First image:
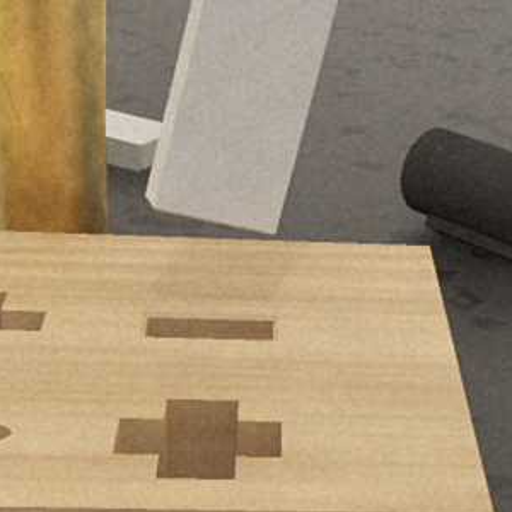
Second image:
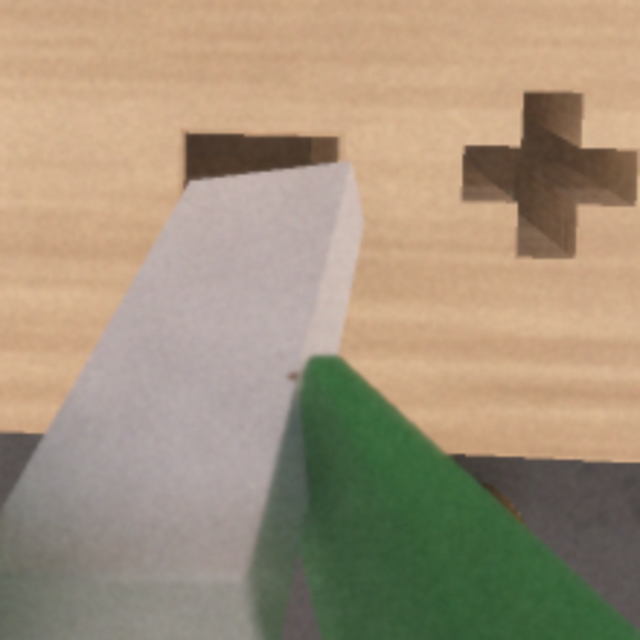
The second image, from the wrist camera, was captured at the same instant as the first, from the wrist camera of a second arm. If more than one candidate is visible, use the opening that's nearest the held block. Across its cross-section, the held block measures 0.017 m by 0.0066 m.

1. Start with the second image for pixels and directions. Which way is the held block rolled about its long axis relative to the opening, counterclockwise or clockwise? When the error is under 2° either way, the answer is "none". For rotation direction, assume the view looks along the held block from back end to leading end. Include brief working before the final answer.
Across its leading end, its midline runs from [197, 209] to [358, 190]
Matched to the opening, that would run from [195, 191] to [359, 208]
So it's rolled about 13° counterclockwise
=> counterclockwise
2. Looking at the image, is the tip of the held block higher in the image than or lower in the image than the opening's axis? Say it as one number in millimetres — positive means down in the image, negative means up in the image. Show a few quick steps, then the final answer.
Leading end at [275, 199], opening at [261, 167]
Gap along the axis ≈ 16.1 mm
Pushed straight in, it lands at [261, 168]
Its miss has a component of 0.9 px down in the image
Scale that way ≈ 8.41 px/mm
Offset = 0.9 / 8.41 = 0.1 mm
=> 0.1
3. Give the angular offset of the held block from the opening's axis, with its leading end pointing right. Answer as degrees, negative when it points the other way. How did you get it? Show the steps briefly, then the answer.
Leading end at [275, 199]
50 mm back along its center line: [172, 471]
If it were straight, that would be at [354, 375]
The difference has a component of 177.5 px left
At about 15.25 px/mm, that's 177.5 / 15.25 = 11.6 mm
Its back end leans asin(11.6 / 50) = 13° that way, so its leading end points right
=> 13
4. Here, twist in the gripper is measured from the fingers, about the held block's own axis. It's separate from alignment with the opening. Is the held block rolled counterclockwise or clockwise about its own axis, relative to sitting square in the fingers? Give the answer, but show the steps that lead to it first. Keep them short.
Across its leading end, its midline runs from [197, 209] to [358, 190]
Square in the fingers, that would run from [195, 189] to [359, 210]
So it's rolled about 15° counterclockwise
=> counterclockwise
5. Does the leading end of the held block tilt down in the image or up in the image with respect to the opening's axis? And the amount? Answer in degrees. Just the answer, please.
up, 9°
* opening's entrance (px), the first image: [209, 325]
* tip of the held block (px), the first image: [209, 217]
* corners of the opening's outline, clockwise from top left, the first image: [147, 313], [273, 316], [273, 338], [143, 335]
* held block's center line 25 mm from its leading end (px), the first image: [256, 34]
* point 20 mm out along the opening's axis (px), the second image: [278, 207]
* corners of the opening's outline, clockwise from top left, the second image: [185, 133], [339, 138], [337, 201], [183, 196]
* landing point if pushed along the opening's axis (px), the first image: [209, 325]
